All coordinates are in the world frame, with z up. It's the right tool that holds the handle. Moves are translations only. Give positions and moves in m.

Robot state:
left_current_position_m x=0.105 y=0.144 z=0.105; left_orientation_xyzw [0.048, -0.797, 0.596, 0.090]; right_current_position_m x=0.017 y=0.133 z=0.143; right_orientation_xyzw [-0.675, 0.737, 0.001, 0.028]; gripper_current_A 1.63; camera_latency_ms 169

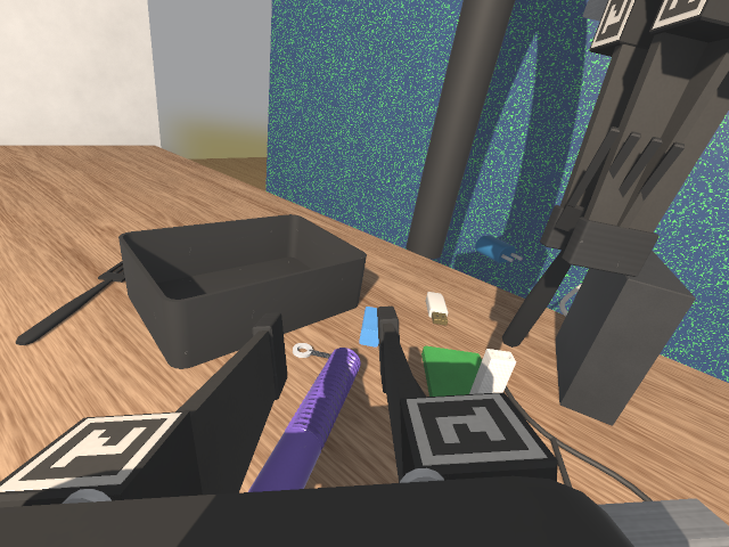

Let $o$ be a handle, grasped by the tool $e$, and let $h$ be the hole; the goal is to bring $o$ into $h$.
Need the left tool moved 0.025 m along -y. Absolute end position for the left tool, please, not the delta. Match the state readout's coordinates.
x=0.105 y=0.119 z=0.105

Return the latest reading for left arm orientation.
[0.048, -0.797, 0.596, 0.090]

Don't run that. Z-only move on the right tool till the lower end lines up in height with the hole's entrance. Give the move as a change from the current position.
x=0.000 y=0.000 z=-0.009
